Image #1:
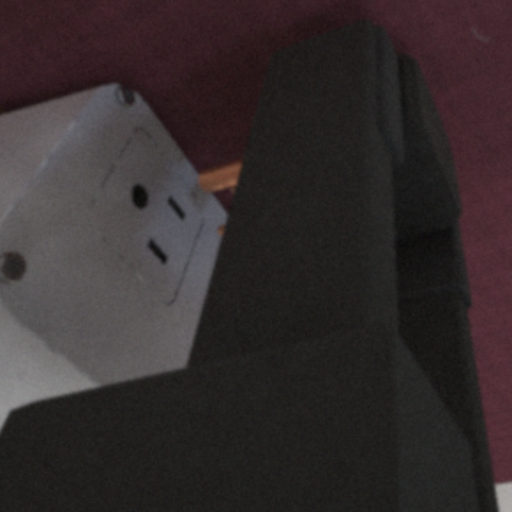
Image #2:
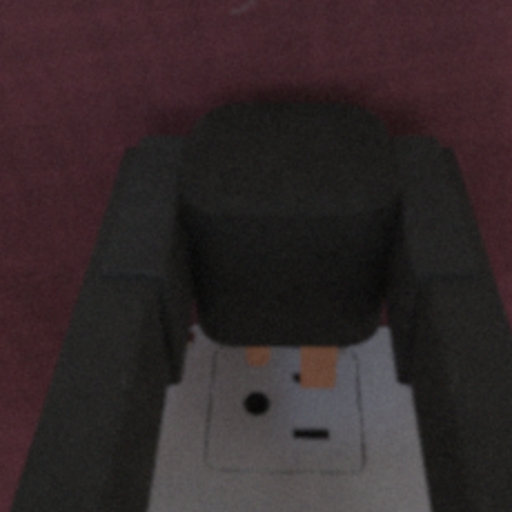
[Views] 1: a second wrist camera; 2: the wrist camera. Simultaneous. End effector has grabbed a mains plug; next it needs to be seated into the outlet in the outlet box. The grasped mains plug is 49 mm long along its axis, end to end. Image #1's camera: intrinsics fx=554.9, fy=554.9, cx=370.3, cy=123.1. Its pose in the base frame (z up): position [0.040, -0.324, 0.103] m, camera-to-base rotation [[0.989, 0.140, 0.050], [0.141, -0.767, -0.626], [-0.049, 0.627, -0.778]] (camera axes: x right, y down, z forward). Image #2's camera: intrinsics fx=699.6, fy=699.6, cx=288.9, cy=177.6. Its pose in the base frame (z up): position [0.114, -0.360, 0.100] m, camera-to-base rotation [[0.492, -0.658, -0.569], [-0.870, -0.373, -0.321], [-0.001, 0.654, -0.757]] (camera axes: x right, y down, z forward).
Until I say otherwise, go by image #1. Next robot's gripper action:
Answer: Tilt the mains plug's back end 4° toward the bottom of the picture, pivoting on its tip. Then push it straight in.
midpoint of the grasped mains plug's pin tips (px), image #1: (218, 200)
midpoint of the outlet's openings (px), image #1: (155, 214)
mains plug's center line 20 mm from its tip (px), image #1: (302, 175)
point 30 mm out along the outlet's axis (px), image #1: (277, 187)
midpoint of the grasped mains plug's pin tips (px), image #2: (289, 358)
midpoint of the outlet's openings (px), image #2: (285, 404)
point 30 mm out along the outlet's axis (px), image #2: (292, 311)
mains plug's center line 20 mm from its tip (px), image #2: (289, 284)
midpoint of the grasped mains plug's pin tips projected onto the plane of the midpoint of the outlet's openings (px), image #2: (286, 403)
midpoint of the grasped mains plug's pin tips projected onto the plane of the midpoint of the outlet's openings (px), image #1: (155, 214)
